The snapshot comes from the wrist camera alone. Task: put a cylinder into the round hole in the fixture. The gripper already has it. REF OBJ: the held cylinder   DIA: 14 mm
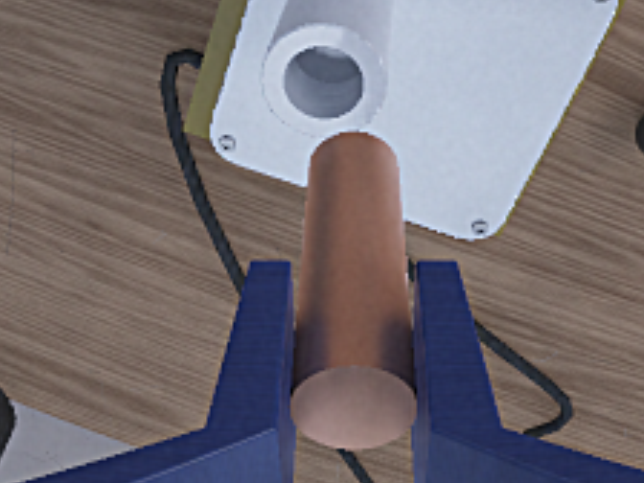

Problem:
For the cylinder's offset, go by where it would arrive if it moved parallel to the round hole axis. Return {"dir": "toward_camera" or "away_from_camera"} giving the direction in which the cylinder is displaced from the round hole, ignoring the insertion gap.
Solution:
{"dir": "away_from_camera"}
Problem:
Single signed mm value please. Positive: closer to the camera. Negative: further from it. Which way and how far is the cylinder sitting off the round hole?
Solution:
-2.9
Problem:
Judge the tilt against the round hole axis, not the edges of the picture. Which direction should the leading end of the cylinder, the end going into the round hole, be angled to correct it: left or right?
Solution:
right
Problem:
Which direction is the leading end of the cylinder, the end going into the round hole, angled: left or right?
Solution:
left
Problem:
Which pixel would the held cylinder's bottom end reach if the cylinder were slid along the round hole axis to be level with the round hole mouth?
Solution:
(362, 105)
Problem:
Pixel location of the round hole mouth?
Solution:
(323, 83)
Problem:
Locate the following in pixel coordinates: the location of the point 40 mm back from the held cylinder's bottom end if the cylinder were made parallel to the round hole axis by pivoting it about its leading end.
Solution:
(329, 353)
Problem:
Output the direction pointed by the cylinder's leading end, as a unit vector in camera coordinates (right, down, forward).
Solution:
[0.00, -0.52, 0.85]
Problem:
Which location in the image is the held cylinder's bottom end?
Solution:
(353, 170)
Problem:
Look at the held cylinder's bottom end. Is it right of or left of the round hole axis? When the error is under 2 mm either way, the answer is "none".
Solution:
Right
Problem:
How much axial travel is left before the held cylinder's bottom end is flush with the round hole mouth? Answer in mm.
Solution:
21.4 mm
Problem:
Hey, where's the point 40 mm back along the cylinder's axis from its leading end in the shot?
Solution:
(353, 355)
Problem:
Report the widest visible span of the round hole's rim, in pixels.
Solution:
82 px
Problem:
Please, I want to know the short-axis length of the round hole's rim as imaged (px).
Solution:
72 px
